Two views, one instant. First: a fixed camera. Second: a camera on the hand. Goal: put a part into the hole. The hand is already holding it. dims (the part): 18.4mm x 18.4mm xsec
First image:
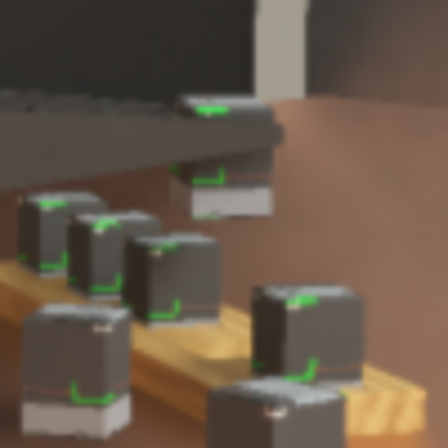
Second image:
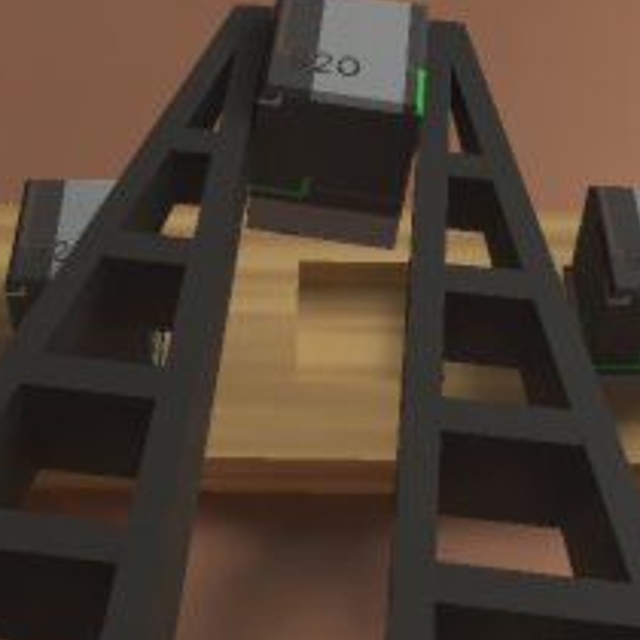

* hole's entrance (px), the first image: (234, 348)
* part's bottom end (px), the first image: (219, 211)
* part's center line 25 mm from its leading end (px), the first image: (224, 103)
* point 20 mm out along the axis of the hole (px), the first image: (236, 262)
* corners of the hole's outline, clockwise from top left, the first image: (176, 342), (257, 338), (293, 353), (210, 358)
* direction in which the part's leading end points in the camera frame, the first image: [-0.02, 0.96, 0.26]
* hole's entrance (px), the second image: (368, 319)
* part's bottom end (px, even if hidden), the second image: (326, 186)
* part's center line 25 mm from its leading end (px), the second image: (347, 47)
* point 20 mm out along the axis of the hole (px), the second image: (375, 231)
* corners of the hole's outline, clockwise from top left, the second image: (298, 260), (434, 262), (444, 383), (297, 380)
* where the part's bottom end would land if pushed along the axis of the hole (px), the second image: (321, 328)
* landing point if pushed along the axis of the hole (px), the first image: (216, 343)
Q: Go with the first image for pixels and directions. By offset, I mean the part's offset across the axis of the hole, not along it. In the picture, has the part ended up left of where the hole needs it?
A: Yes
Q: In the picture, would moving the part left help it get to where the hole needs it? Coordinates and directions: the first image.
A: No
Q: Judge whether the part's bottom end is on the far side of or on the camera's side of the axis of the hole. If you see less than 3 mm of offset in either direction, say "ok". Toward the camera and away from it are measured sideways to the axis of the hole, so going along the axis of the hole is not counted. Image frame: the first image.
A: far side
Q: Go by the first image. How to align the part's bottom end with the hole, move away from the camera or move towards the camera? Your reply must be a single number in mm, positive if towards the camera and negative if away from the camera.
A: 5.7
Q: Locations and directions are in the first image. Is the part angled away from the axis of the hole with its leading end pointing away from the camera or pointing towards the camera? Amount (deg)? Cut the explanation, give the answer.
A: away, 4°
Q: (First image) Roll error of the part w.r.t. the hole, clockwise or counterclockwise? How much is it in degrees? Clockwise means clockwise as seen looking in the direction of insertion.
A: clockwise, 6°
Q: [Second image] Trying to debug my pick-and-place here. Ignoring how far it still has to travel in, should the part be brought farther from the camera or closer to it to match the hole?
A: Farther
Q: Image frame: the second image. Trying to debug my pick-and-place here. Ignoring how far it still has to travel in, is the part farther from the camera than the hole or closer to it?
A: Closer
